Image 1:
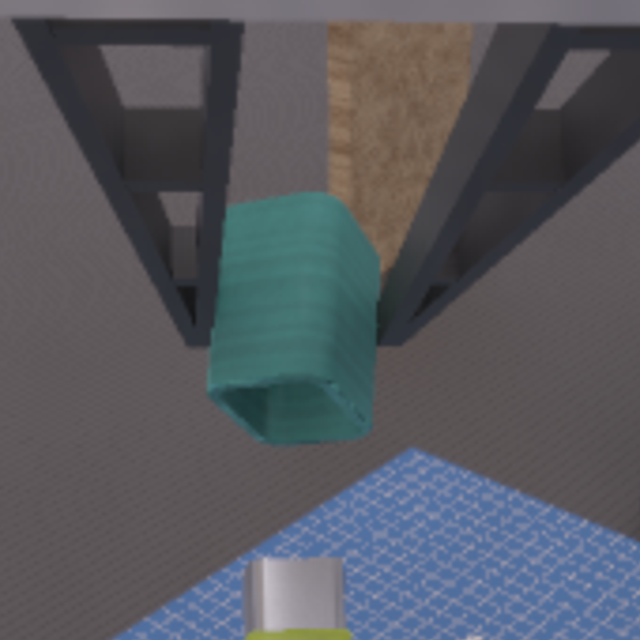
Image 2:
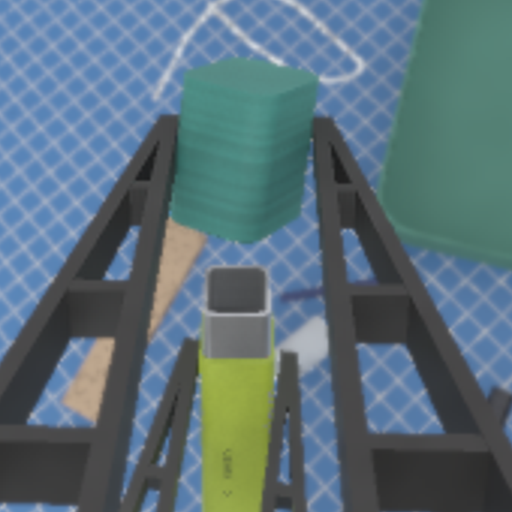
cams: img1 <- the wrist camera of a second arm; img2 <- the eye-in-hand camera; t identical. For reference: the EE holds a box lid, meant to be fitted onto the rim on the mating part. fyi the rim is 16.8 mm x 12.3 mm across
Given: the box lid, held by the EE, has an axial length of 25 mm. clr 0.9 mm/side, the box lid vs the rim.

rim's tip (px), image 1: (290, 567)
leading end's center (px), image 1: (290, 413)
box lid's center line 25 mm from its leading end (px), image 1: (302, 240)
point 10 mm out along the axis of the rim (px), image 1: (288, 493)
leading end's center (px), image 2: (236, 215)
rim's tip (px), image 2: (237, 289)
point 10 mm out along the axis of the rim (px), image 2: (236, 242)
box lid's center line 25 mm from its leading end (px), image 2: (253, 75)
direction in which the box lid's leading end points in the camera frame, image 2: [-0.11, 0.96, 0.25]
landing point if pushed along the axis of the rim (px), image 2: (236, 310)
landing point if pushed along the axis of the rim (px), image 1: (296, 560)

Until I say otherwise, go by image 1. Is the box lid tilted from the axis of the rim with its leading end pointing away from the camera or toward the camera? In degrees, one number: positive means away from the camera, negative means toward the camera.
-9

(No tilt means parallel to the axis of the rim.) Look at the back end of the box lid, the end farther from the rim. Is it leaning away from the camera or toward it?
Away

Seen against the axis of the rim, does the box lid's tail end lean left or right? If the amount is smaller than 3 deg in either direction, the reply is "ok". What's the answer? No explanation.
right

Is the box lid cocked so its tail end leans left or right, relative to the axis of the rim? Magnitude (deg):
right, 6 deg

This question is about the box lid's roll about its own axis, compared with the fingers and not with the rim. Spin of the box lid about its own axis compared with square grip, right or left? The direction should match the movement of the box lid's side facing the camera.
left

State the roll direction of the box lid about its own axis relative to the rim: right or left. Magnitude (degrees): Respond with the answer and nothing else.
left, 29 deg

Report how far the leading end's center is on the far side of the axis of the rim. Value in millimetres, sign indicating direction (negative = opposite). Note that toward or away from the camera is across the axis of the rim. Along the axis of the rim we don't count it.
-7

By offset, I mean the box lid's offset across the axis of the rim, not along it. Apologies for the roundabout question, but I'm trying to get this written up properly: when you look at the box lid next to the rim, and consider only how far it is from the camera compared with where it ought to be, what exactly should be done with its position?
Move it farther from the camera

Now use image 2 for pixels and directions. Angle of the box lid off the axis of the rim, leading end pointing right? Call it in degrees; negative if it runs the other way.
-7

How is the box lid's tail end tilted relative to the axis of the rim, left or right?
right
